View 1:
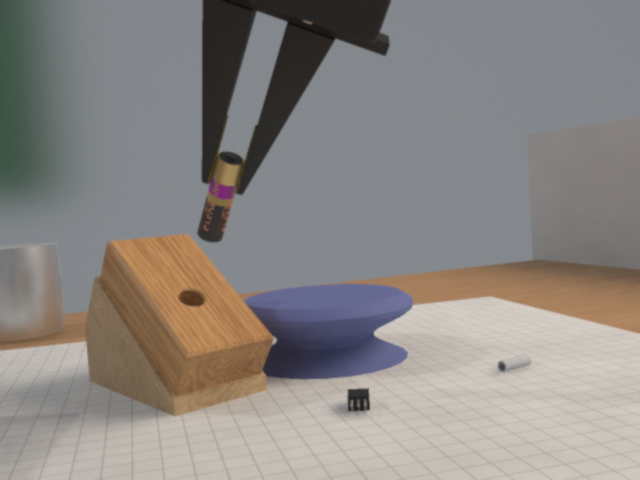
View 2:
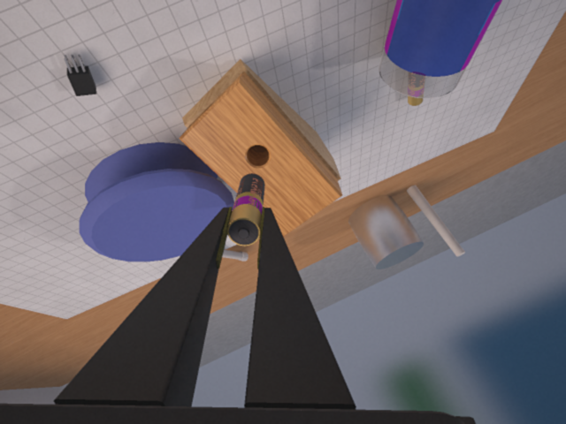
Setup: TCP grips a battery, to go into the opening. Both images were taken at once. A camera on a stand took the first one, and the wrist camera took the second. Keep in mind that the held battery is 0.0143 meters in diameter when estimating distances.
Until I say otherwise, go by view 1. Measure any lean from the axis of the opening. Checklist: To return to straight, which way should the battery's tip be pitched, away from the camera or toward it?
The tip should be pitched 3° toward the camera.

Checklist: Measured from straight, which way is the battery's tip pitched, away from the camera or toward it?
The tip is pitched 3° away from the camera.

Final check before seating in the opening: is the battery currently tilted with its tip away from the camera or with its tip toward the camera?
It is tilted with its tip 3° away from the camera.
